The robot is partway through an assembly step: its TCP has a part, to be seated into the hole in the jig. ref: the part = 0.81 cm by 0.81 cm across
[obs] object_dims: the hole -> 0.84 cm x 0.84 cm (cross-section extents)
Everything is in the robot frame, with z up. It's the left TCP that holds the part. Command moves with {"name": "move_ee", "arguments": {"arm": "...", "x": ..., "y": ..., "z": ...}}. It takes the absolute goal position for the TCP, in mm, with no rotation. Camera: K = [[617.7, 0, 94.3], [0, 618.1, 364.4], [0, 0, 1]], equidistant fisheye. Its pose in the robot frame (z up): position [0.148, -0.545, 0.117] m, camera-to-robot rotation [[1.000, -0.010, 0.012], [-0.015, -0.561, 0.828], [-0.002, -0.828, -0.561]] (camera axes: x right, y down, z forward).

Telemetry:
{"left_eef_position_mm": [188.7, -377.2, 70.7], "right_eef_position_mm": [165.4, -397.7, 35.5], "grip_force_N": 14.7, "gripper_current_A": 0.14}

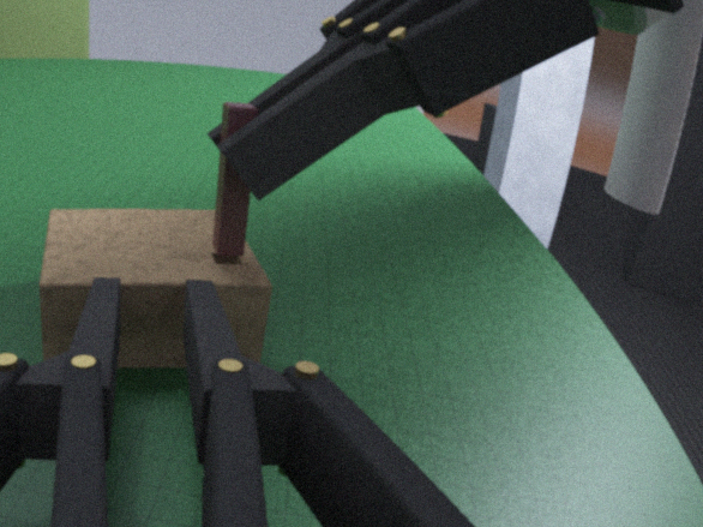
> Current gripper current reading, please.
0.14 A

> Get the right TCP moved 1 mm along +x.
{"name": "move_ee", "arguments": {"arm": "right", "x": 166.4, "y": -397.7, "z": 35.5}}

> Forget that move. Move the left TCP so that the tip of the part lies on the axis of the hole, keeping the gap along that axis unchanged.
{"name": "move_ee", "arguments": {"arm": "left", "x": 188.7, "y": -377.2, "z": 70.7}}
